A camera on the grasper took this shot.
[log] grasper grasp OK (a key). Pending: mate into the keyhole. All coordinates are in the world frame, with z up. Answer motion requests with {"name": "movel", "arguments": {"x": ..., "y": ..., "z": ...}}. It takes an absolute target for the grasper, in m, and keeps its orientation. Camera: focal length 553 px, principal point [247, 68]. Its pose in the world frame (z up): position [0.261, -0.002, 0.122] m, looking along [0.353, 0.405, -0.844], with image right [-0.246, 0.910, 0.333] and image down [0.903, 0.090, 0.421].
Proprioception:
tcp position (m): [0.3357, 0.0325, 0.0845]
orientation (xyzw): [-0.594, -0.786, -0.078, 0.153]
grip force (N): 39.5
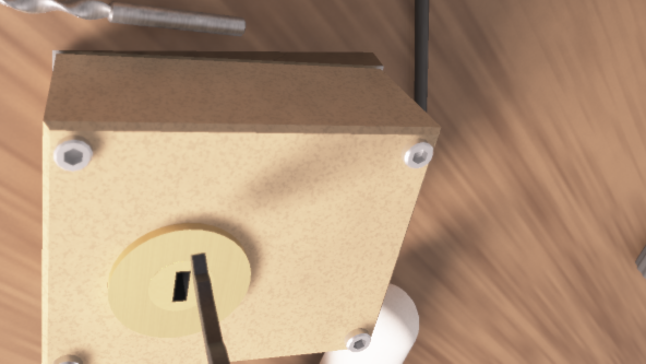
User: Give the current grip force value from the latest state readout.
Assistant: 39.5 N

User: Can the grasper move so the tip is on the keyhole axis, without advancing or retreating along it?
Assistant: {"name": "movel", "arguments": {"x": 0.3492, "y": 0.0329, "z": 0.0844}}

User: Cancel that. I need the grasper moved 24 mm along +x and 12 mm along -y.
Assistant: {"name": "movel", "arguments": {"x": 0.3597, "y": 0.0205, "z": 0.0845}}
